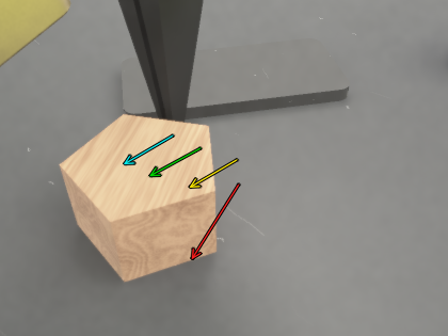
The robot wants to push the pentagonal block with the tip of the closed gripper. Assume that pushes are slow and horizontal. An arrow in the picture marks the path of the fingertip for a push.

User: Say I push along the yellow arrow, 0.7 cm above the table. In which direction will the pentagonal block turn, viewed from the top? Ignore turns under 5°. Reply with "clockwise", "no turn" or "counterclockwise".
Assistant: no turn
